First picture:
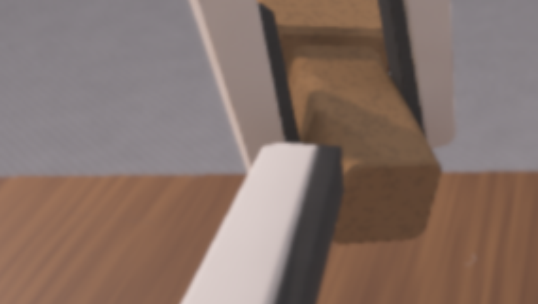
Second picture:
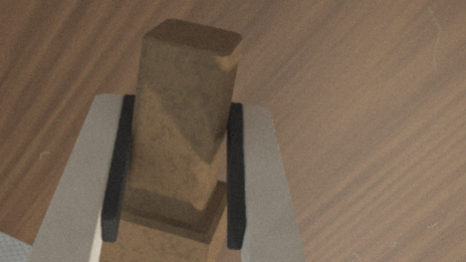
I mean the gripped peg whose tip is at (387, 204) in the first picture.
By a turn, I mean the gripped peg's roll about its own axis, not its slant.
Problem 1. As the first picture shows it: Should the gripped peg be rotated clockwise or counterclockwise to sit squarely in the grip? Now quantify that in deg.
Counterclockwise, 15°
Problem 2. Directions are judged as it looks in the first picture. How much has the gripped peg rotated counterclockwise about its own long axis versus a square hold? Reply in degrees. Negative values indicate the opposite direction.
-15
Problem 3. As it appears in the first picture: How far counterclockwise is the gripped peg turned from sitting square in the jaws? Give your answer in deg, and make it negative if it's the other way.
-15
